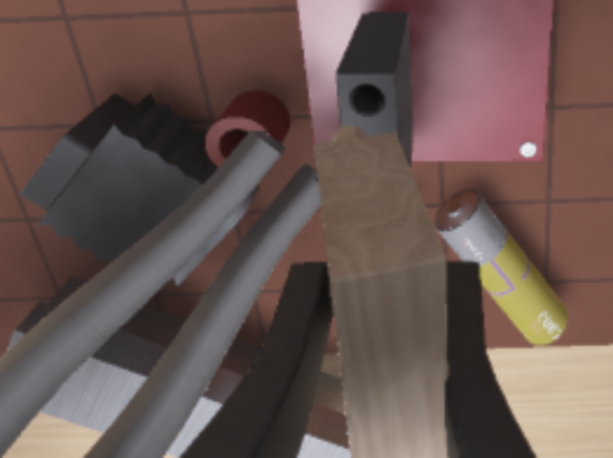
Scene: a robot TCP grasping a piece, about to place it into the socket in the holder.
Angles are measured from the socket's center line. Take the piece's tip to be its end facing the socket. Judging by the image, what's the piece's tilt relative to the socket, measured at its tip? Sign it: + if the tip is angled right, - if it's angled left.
-15°

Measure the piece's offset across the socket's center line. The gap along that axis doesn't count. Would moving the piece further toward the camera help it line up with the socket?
No

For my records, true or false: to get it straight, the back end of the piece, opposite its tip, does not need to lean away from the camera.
False

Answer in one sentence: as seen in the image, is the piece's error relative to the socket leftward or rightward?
Its error is leftward.

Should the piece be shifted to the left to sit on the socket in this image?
No

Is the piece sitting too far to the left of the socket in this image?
Yes
